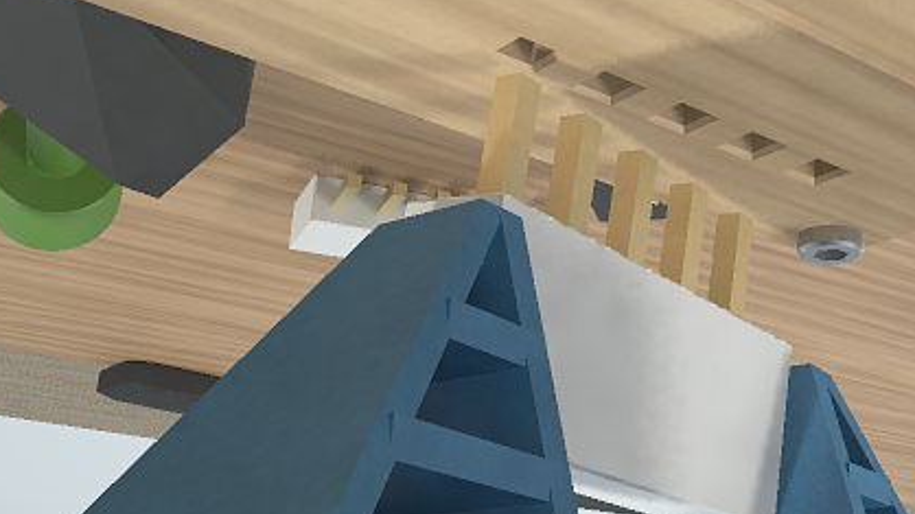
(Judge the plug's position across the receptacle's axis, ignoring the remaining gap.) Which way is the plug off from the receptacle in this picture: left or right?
left
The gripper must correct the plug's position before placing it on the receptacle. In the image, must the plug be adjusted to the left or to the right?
To the right
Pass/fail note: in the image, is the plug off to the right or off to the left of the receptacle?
Off to the left
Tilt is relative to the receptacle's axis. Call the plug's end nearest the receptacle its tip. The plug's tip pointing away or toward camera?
toward
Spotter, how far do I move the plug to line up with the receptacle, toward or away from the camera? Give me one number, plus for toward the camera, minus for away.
+3 mm
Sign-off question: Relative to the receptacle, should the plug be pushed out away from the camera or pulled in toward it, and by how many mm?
In toward the camera, 3 mm
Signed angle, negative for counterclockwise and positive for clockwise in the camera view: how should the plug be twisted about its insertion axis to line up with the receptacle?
-14.8°
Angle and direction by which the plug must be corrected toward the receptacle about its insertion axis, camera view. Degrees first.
14.8° counterclockwise
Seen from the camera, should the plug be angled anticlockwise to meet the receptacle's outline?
Yes
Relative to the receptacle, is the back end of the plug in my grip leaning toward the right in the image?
No
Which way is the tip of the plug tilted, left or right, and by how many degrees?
Right, 6.5 degrees
